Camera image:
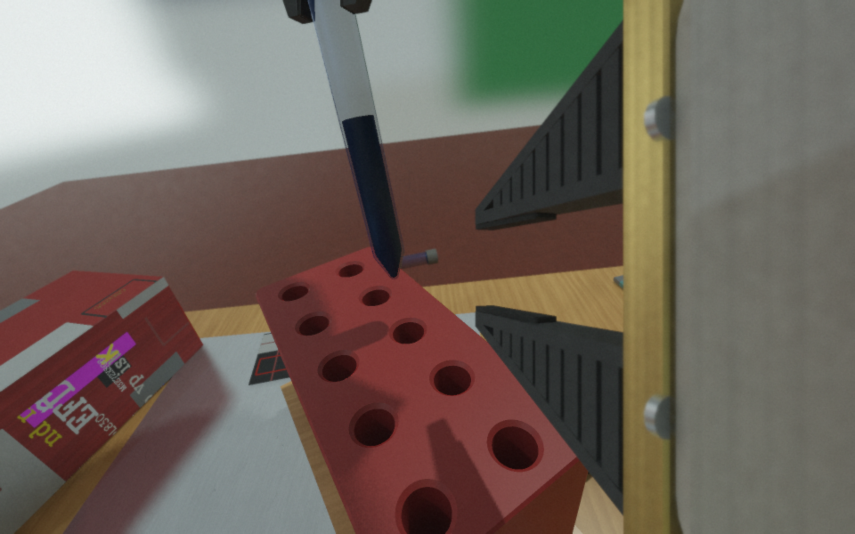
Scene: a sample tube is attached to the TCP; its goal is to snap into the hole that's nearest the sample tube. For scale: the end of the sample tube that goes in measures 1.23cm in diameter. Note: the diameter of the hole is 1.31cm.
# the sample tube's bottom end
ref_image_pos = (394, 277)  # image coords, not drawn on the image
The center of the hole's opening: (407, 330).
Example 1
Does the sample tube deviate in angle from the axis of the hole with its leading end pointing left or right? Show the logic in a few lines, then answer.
Leading end at (394, 277)
50 mm back along its center line: (365, 150)
If it were straight, that would be at (372, 151)
The difference has a component of 6.7 px left
At about 3.04 px/mm, that's 6.7 / 3.04 = 2.2 mm
Its back end leans asin(2.2 / 50) = 3° that way, so its leading end points right
Answer: Right
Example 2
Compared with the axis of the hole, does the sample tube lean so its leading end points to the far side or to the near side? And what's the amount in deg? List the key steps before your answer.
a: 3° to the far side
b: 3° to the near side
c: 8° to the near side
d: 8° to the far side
If it were straight, the sample tube would be seen about 57° from end-on
It's seen about 60° from end-on
Its back end leans 60 - 57 = 3° to the far side, so its leading end points to the near side
Answer: b
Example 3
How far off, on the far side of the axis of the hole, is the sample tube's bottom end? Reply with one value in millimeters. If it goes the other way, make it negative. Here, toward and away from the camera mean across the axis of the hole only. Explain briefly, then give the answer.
Leading end at (394, 277), hole at (407, 330)
Gap along the axis ≈ 21.2 mm
Pushed straight in, it lands at (401, 317)
Its miss has a component of 13.3 px to the far side
Scale that way ≈ 1.57 px/mm
Offset = 13.3 / 1.57 = 8.5 mm
Answer: 8.5
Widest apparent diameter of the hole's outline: 32 px
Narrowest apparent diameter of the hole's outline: 21 px
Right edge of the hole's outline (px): (423, 327)
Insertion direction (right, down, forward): [0.11, 0.84, 0.54]
